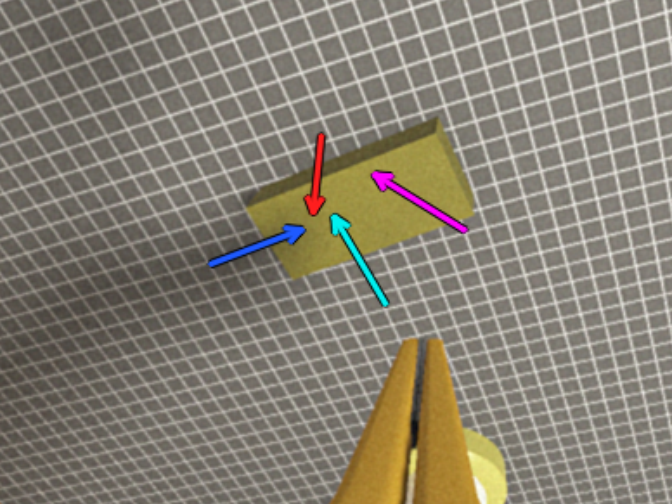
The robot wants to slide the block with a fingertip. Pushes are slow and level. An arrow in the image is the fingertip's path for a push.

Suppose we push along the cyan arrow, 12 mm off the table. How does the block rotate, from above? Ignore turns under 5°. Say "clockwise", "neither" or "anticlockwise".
clockwise

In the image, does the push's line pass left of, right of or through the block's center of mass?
Left of it

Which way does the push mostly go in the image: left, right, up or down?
up
